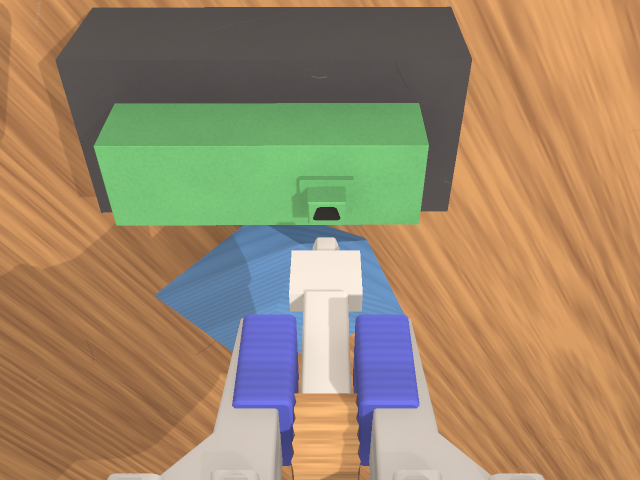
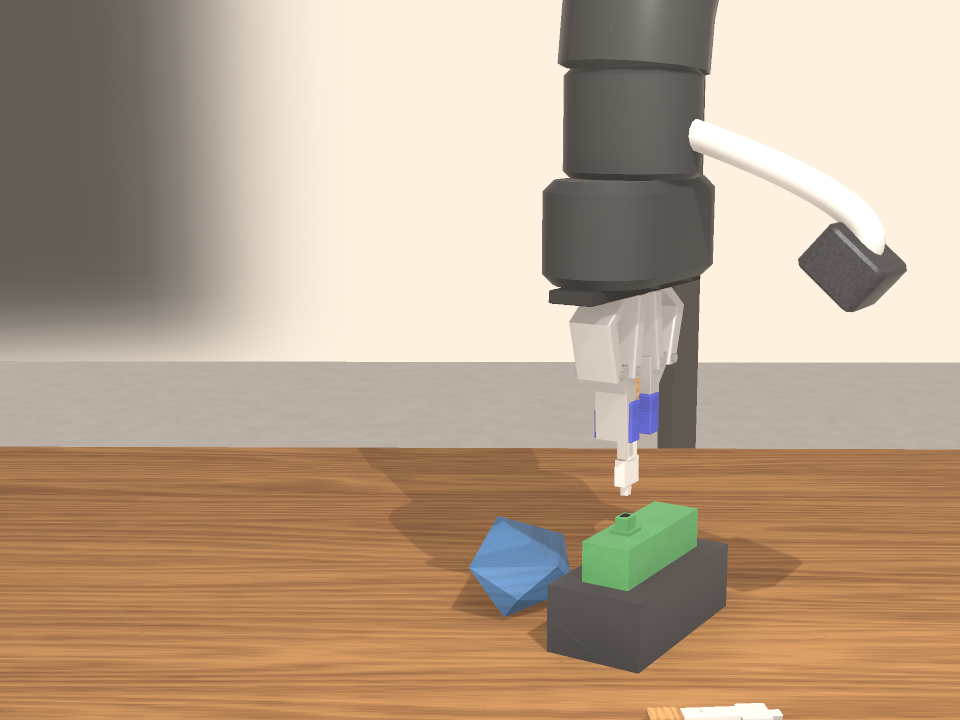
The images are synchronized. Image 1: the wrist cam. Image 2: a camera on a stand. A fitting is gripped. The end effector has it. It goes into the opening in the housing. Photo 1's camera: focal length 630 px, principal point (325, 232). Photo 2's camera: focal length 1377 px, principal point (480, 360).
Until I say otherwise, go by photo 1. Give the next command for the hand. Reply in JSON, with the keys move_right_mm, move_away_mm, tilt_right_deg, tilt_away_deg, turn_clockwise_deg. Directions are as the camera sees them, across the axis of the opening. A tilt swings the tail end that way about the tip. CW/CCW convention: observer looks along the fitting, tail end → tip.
{"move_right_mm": 0.3, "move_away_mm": 0.0, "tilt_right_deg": 0, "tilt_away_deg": 0, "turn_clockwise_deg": 0}
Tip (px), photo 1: (325, 242)
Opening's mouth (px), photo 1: (326, 213)
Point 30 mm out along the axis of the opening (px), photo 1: (327, 306)
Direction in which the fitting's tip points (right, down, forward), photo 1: [0.00, -0.66, 0.76]
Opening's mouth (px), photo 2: (625, 515)
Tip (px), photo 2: (626, 494)
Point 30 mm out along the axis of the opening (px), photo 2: (626, 455)
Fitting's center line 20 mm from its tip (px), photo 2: (626, 454)
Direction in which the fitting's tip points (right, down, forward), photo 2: [0.00, 0.98, 0.18]
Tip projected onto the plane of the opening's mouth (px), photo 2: (625, 515)
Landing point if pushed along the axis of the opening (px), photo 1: (325, 213)
